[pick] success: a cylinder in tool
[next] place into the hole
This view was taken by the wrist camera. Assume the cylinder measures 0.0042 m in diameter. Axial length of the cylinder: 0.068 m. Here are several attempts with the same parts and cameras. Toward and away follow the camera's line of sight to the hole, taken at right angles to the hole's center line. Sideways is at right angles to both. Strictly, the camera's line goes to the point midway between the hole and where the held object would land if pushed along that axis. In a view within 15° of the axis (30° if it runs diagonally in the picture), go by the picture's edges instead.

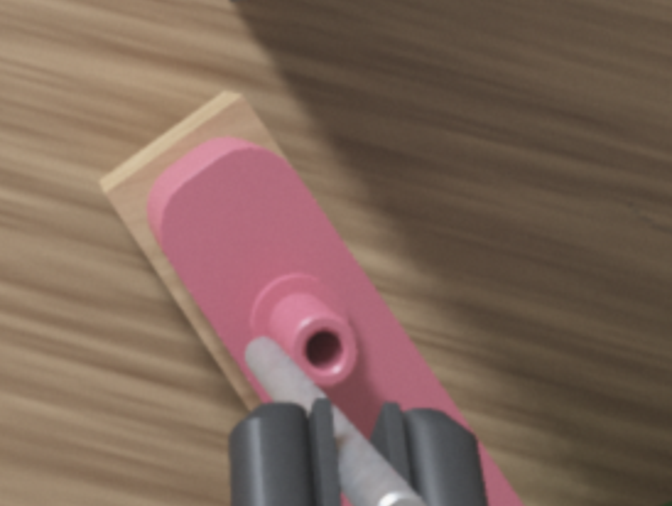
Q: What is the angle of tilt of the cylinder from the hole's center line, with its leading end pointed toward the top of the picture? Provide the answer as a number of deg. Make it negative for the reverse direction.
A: -1
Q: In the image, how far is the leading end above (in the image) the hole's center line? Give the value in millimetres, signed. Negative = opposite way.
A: +0.2
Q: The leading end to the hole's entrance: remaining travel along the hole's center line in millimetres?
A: Can't tell exactly from nearly end-on: roughly 0 to 20 mm. A look from the side would settle it.

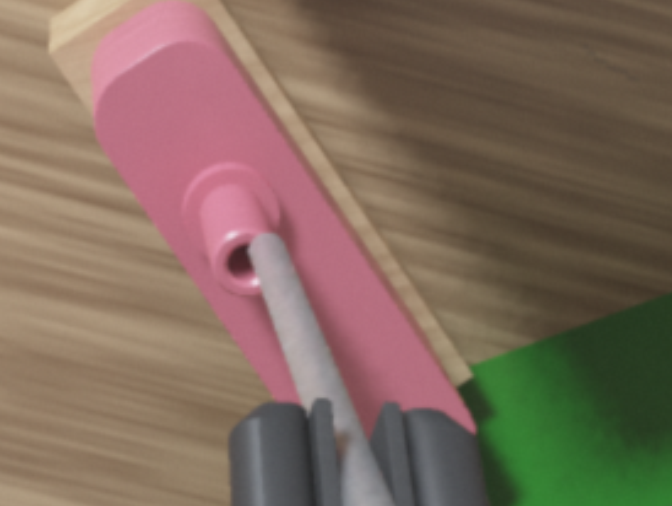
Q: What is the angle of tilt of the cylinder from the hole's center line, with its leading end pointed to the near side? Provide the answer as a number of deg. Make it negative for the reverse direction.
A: -1
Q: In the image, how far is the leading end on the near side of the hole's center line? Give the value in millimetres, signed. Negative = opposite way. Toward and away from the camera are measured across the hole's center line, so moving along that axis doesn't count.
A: +2.2
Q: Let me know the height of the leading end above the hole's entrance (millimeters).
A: 3.1

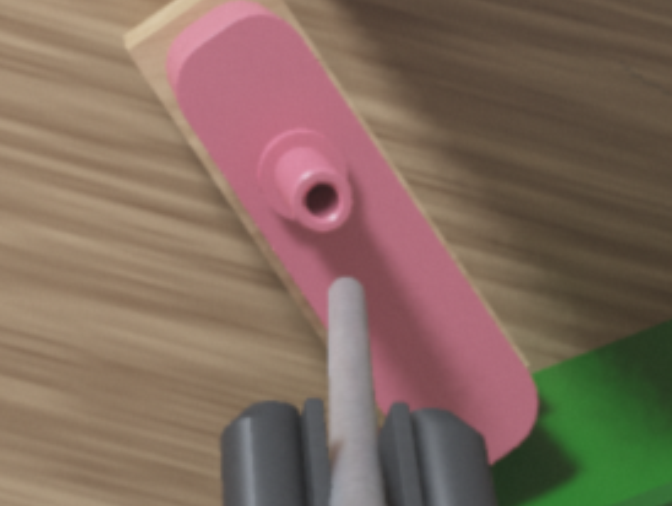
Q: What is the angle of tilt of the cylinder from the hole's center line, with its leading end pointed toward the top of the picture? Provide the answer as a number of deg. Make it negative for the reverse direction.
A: 0
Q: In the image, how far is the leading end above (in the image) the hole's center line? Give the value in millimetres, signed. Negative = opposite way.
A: -6.4
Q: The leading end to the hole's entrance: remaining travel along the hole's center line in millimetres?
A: Can't tell exactly from nearly end-on: roughly 17 to 38 mm. A look from the side would settle it.

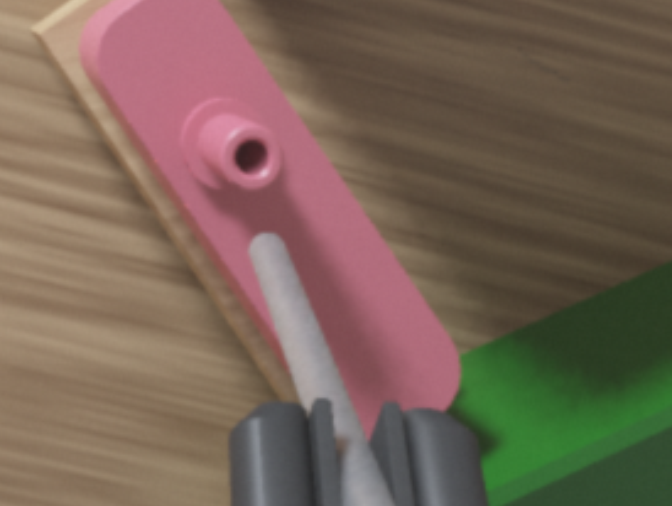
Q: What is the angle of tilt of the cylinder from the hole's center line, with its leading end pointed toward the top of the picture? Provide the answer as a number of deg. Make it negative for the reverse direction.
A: +10
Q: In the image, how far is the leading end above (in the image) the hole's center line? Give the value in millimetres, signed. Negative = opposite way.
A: -8.4
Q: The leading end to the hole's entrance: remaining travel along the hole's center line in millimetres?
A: Can't tell exactly from nearly end-on: roughly 14 to 35 mm. A look from the side would settle it.

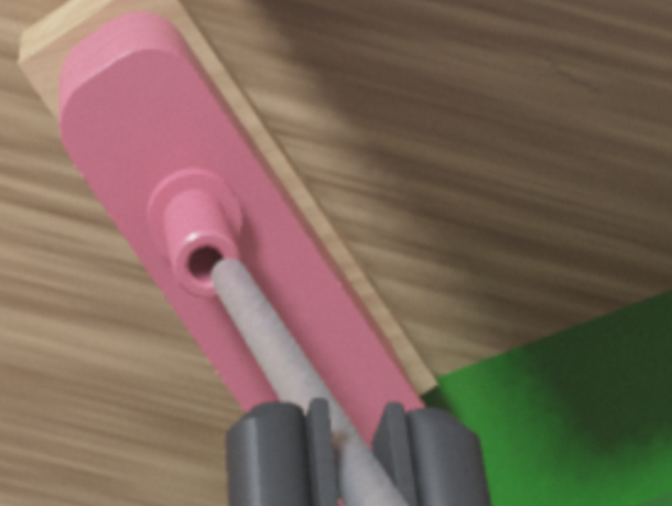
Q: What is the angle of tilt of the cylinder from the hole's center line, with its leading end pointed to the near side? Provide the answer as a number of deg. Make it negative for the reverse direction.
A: -2
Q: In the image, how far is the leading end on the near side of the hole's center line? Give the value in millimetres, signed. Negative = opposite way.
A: +0.9
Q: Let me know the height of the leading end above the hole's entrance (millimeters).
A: 7.2

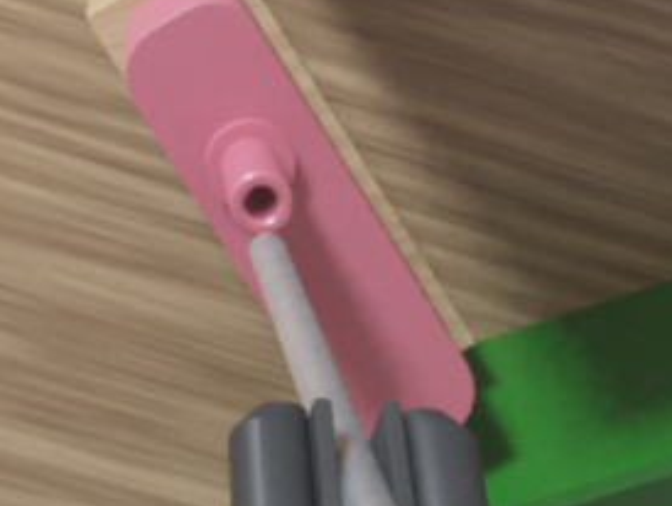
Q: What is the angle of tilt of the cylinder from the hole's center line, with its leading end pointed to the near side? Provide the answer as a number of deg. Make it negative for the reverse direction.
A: +1
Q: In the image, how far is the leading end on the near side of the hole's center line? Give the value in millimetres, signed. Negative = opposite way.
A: +0.9
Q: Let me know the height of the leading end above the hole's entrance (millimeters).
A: 18.1

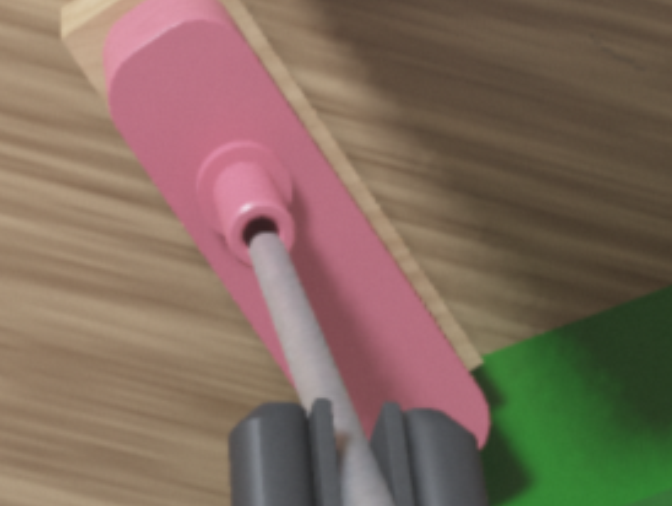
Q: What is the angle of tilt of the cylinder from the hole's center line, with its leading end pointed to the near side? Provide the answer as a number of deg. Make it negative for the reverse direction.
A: 0
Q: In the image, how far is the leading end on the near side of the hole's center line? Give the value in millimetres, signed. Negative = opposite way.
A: 0.0
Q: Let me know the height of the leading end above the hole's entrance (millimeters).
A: 4.4

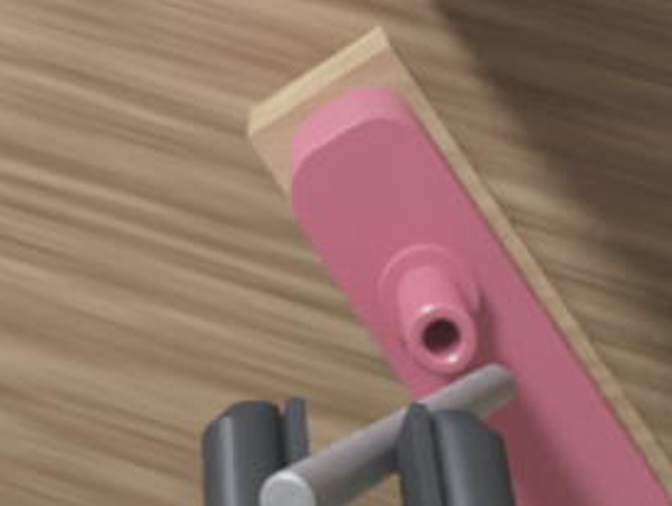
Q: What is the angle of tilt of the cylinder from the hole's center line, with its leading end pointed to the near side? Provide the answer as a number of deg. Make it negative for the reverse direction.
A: -18
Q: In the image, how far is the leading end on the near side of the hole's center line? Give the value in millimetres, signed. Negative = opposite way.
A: -3.8
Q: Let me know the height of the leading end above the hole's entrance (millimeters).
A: 7.5
